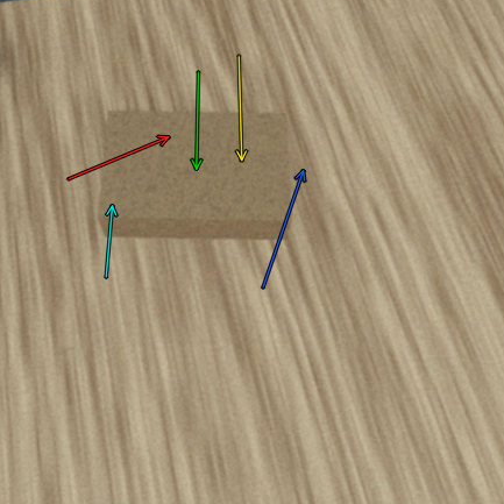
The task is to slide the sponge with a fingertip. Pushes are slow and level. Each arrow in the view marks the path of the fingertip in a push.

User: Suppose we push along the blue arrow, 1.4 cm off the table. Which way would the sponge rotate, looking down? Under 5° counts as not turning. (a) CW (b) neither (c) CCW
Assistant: c
